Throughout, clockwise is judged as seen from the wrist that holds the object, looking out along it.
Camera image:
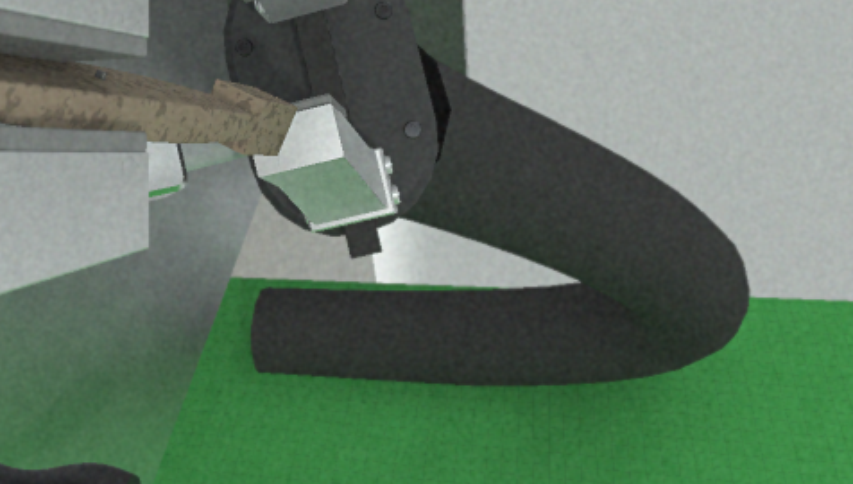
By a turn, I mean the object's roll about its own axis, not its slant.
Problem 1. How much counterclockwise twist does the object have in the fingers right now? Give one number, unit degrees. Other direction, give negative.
-24
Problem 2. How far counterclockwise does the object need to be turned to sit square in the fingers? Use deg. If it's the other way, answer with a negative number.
24
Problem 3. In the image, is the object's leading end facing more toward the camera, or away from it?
away
